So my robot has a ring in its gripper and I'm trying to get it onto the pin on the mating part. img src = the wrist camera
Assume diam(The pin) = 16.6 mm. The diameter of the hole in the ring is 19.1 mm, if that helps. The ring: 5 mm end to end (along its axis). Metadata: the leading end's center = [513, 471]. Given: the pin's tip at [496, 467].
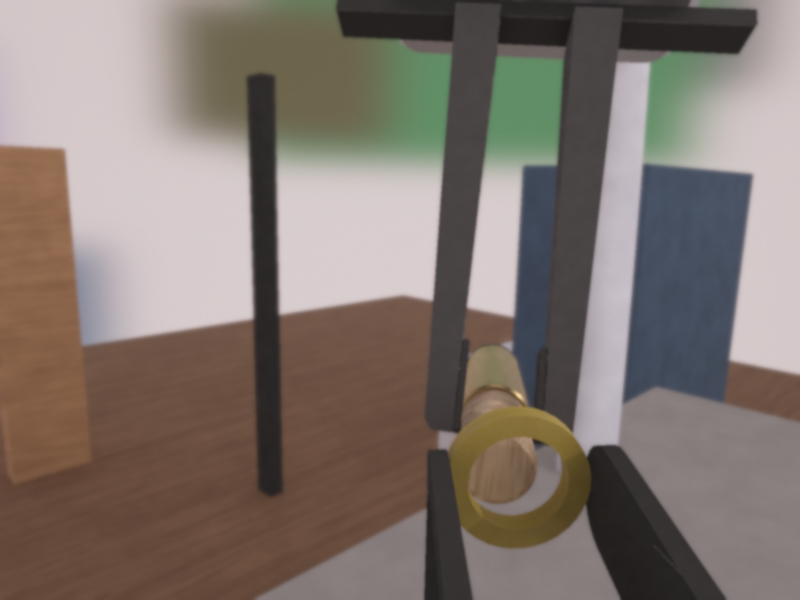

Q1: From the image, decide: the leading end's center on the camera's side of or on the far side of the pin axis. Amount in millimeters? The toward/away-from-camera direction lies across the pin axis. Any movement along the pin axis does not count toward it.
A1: Camera's side, 0.2 mm
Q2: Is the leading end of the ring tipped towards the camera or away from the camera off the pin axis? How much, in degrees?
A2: Towards, 8.8°
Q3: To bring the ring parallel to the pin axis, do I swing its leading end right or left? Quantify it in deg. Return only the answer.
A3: Right, 8.5°
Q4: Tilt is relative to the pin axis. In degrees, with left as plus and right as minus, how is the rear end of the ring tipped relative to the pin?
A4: -8.5°
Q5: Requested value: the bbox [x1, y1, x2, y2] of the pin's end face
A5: [462, 434, 530, 500]
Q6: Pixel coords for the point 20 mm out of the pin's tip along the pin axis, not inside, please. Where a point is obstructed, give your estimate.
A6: [497, 508]
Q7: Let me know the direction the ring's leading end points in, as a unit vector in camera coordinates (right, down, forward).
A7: [-0.01, -0.21, 0.98]
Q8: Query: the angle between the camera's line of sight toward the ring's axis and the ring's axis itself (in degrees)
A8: 30.3°
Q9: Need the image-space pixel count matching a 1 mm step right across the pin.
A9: 5.0
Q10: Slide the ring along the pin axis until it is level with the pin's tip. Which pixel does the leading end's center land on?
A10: [512, 465]
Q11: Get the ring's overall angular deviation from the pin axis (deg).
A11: 12.2°
